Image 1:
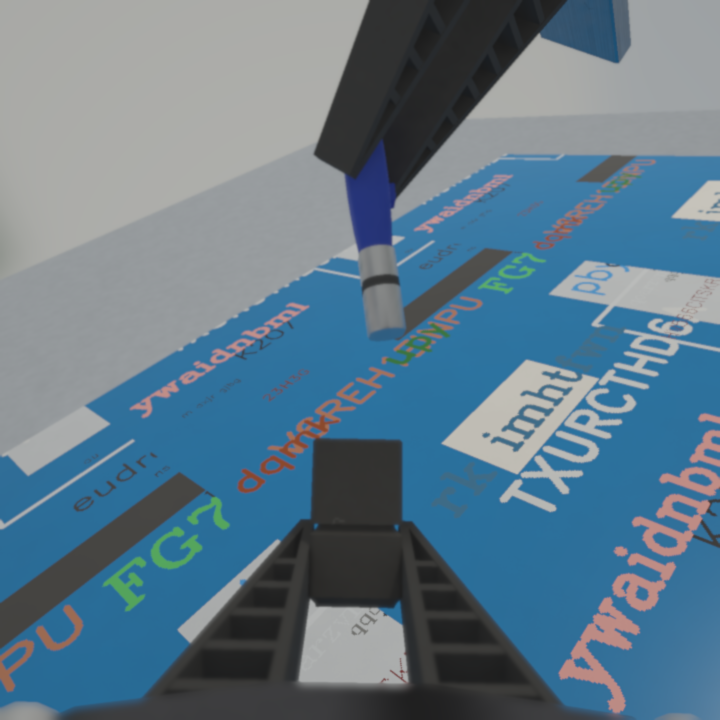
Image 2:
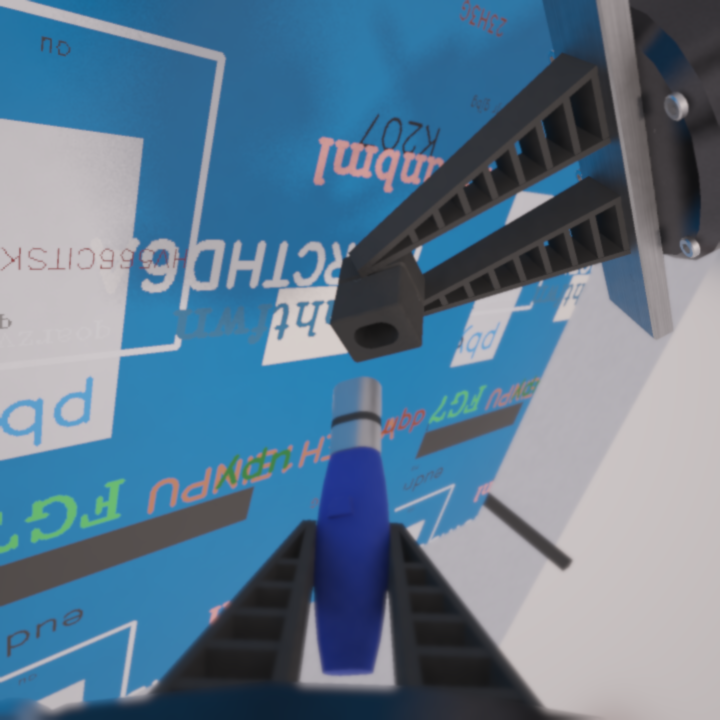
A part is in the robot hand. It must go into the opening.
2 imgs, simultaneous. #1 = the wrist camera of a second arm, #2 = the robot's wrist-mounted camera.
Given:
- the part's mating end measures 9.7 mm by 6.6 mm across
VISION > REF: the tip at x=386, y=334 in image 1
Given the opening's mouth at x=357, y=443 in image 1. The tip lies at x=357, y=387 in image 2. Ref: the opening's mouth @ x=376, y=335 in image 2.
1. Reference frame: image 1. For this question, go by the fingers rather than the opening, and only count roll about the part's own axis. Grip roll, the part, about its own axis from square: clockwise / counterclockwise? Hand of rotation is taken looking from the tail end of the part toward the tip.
Counterclockwise

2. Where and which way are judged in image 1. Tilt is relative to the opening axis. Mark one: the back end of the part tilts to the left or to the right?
left

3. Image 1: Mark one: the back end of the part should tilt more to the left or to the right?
right

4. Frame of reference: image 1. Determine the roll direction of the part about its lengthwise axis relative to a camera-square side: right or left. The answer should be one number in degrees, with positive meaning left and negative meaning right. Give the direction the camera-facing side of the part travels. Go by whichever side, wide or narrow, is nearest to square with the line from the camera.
-7

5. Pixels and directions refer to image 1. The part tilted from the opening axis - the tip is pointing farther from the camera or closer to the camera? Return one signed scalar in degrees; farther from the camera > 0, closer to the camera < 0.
1

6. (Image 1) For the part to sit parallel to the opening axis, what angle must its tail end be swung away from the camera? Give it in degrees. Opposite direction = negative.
1
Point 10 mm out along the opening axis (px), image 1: x=358, y=385
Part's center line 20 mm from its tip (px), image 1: x=372, y=229
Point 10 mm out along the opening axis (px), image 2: x=372, y=368
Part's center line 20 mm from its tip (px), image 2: x=354, y=482
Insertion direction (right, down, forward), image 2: [0.10, -0.72, 0.68]
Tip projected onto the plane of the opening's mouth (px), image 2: x=366, y=320
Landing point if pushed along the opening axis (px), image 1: x=386, y=443

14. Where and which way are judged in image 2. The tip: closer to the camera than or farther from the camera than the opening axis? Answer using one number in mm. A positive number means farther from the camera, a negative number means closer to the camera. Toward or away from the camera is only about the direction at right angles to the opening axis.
-4

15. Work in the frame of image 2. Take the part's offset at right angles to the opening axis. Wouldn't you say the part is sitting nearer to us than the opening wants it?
Yes
